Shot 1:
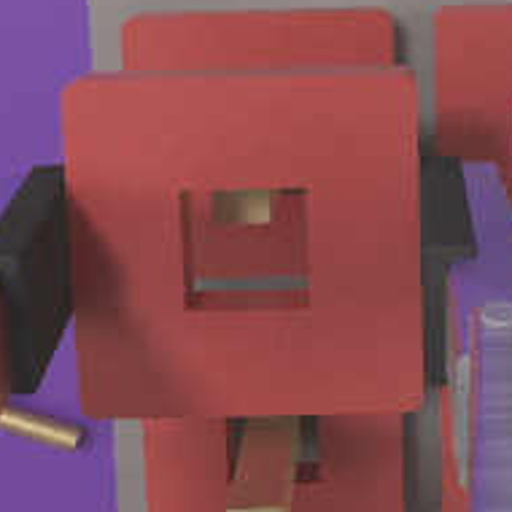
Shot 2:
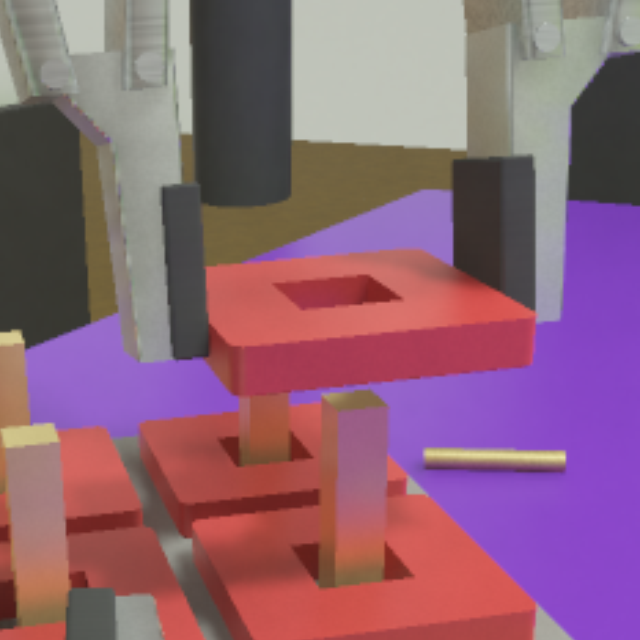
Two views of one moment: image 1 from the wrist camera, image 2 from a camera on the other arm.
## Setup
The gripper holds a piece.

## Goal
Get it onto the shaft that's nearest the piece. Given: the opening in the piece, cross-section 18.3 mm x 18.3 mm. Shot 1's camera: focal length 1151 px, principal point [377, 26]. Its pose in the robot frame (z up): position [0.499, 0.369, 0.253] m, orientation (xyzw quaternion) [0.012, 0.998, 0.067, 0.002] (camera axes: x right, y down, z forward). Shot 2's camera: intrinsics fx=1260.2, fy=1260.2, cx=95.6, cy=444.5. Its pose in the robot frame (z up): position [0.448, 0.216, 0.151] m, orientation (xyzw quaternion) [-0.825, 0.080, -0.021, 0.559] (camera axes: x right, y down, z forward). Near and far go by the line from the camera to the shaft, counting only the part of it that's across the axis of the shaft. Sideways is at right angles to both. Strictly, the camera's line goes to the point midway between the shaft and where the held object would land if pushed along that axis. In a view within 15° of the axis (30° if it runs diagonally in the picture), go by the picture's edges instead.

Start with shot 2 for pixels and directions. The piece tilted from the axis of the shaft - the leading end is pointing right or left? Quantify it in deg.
0 degrees

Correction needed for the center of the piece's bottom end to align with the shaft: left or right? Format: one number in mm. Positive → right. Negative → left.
3.7

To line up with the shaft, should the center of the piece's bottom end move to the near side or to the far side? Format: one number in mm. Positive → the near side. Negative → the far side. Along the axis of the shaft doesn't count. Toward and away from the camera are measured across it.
1.5

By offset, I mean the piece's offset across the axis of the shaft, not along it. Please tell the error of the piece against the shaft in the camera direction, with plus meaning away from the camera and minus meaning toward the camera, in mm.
+1.5 mm

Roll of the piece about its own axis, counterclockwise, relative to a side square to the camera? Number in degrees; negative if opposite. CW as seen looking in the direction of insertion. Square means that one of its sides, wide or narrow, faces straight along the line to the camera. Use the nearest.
19

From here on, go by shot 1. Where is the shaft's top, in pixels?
[240, 195]

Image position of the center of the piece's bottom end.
[251, 232]

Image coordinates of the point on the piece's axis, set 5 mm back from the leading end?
[247, 242]

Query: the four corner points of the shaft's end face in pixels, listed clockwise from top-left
[210, 167], [268, 166], [270, 222], [212, 224]

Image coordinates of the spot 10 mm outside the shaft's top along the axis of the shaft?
[232, 213]

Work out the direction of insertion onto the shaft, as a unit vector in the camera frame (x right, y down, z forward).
[0.00, -0.13, 0.99]

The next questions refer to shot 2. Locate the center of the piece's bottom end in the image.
[335, 337]

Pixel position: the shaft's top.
[354, 400]

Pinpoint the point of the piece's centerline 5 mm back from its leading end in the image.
[335, 310]

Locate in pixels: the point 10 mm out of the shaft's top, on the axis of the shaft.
[356, 347]

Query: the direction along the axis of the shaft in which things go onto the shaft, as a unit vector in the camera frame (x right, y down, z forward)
[0.05, 0.93, 0.37]

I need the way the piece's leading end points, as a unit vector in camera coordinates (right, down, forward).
[0.05, 0.93, 0.37]

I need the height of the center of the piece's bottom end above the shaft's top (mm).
11.4 mm

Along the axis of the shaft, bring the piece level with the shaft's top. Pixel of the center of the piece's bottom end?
[334, 396]

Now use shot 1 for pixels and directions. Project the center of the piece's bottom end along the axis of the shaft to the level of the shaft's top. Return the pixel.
[259, 210]
